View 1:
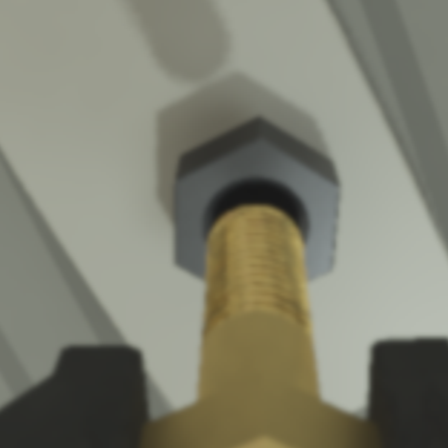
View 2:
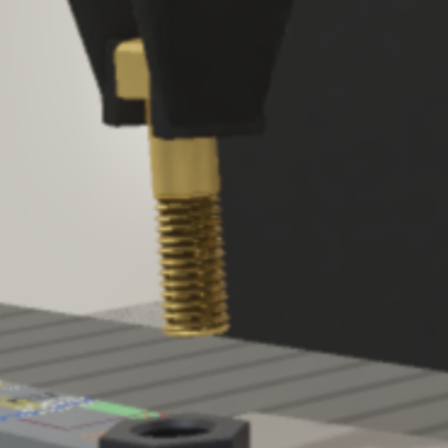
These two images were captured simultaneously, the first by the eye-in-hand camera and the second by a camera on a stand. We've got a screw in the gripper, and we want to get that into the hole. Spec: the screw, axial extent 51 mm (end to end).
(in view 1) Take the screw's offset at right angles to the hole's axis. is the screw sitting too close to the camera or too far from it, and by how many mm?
too close to the camera, 5 mm
